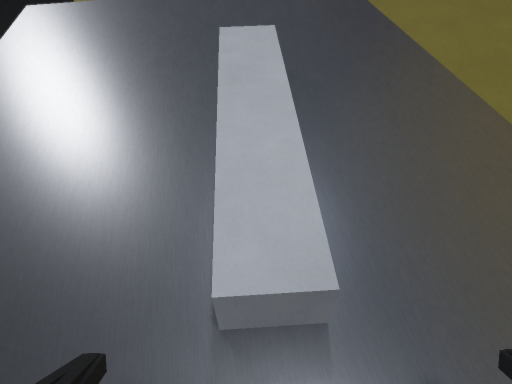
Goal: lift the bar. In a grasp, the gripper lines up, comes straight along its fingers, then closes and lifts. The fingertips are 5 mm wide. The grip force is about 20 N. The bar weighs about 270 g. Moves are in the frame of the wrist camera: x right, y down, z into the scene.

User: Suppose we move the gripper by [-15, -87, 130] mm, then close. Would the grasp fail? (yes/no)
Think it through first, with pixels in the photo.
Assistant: Open fingertips: [173, 118] and [326, 116]
Their height above the table: 15 mm
Way in: clear.
The fingers overlap it by 24 mm from their tips.
Width at the pads: 45 mm
Once gripped, the pads press on it head-on.
Weight: about 270 g
Center of mass: [256, 127]
The pads can hold that.
Answer: no
